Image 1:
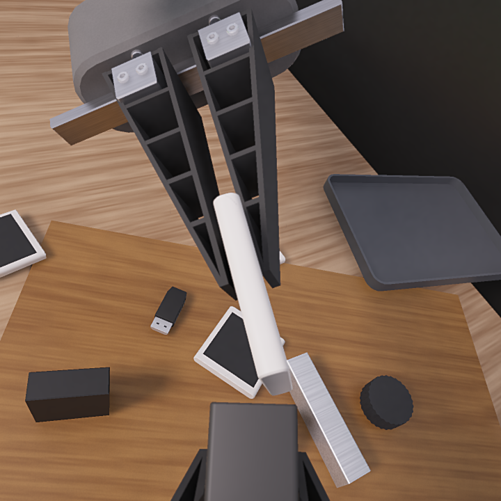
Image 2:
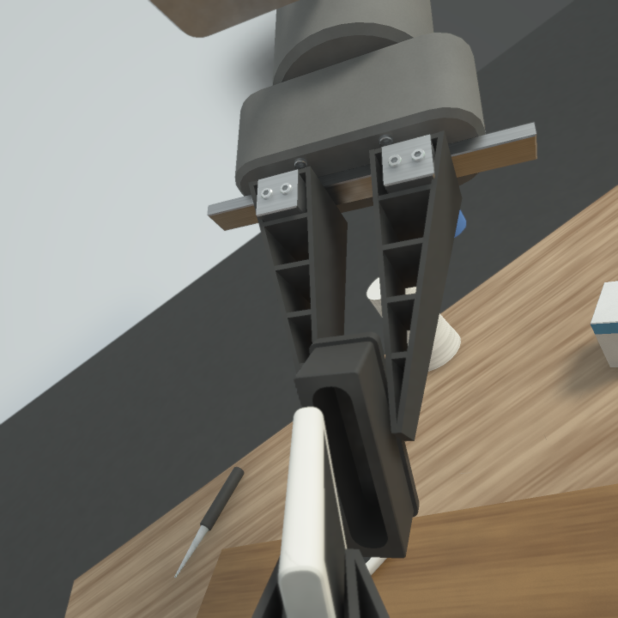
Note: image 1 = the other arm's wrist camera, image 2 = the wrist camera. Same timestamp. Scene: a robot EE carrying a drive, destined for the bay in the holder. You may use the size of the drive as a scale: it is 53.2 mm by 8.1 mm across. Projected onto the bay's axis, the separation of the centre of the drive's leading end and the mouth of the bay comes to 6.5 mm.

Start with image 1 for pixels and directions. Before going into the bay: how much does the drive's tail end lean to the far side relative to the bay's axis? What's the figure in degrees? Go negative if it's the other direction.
3
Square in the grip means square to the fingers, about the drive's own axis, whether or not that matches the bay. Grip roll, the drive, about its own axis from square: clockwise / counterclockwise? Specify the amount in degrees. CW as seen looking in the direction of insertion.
9° counterclockwise
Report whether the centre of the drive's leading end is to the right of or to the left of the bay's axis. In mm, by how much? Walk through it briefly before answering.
Leading end at (278, 385), bay at (253, 407)
Gap along the axis ≈ 6.5 mm
Pushed straight in, it lands at (278, 408)
Its miss has a component of 25.2 px right
Scale that way ≈ 3.37 px/mm
Offset = 25.2 / 3.37 = 7.5 mm
=> 7.5 mm right
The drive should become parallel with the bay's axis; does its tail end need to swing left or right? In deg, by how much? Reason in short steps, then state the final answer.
Leading end at (278, 385)
50 mm back along its center line: (239, 242)
If it were straight, that would be at (279, 235)
The difference has a component of 39.5 px left
At about 2.85 px/mm, that's 39.5 / 2.85 = 13.9 mm
Its tail end leans asin(13.9 / 50) = 16° that way, so its leading end points right
=> 16° right
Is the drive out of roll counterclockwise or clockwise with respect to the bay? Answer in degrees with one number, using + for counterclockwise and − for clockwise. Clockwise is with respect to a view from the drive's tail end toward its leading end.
-6
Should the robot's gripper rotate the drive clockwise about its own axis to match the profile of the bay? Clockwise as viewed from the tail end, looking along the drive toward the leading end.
No
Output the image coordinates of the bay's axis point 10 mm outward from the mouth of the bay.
(254, 373)
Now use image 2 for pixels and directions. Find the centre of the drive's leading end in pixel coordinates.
(321, 485)
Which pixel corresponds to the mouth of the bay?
(351, 471)
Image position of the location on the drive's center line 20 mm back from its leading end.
(321, 538)
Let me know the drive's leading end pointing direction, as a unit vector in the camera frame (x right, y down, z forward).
[0.02, -0.34, 0.94]
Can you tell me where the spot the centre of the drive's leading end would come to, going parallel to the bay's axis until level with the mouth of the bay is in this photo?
(327, 471)
